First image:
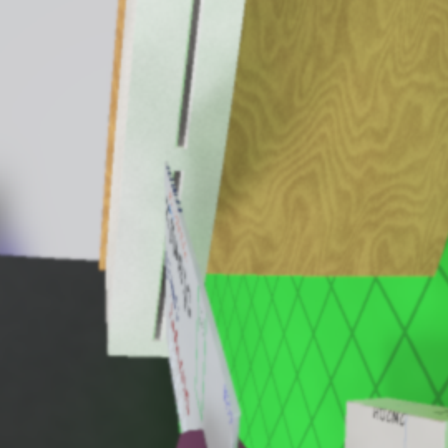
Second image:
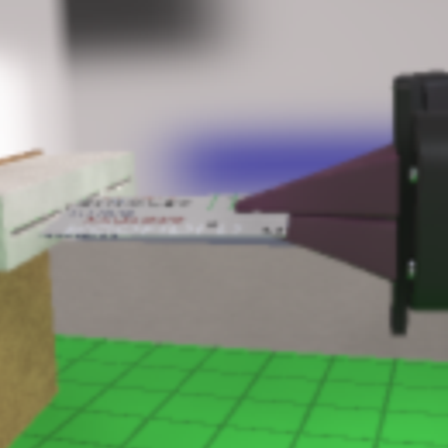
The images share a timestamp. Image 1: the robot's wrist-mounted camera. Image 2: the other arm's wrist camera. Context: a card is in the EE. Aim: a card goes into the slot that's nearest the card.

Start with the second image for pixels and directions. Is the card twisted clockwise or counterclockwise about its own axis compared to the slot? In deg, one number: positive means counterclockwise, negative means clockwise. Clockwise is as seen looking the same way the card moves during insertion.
7

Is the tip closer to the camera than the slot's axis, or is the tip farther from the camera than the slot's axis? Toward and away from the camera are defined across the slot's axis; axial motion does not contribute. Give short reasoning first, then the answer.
The second image: tip at (60, 216), slot at (38, 222)
The first image: tip at (167, 256), slot at (166, 262)
Let g be the gap along the axis, d the offset away from the second image's camera, and s the offset downward in the second image
s ≈ -2.2 mm
In the second image it looks 8.1 mm out along the axis: 0.94 g + 0.34 d = 8.1
In the first image it looks -1.8 mm out along the axis: 0.52 g - 0.78 d + 0.35 s = -1.8
Solving: g = 6.6 mm, d = 5.7 mm
Final answer: Farther

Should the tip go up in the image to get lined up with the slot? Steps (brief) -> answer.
Tip at (60, 216), slot at (38, 222)
Gap along the axis ≈ 6.6 mm
Pushed straight in, it lands at (43, 216)
Its miss has a component of 5.7 px up in the image
Scale that way ≈ 2.63 px/mm
Offset = 5.7 / 2.63 = 2.2 mm
Final answer: No

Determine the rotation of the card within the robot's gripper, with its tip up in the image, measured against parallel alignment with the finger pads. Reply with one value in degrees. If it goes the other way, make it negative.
0
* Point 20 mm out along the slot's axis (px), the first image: (175, 303)
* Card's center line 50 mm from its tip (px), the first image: (192, 382)
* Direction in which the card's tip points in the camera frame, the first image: [-0.08, -0.39, 0.92]
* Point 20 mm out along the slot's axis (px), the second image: (89, 221)
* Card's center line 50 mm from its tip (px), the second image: (190, 214)
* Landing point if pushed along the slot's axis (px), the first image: (164, 244)

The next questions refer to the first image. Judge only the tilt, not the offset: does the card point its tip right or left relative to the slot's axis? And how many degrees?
0°
